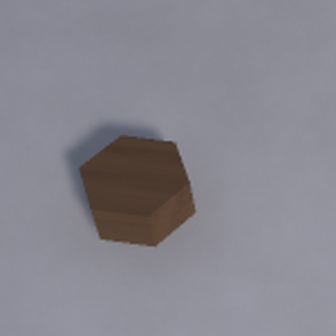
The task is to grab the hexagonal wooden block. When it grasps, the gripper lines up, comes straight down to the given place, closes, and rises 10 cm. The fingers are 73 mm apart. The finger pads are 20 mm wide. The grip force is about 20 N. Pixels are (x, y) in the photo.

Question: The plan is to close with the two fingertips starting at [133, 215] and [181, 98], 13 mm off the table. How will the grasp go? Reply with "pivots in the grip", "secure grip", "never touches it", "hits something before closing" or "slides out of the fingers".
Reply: hits something before closing
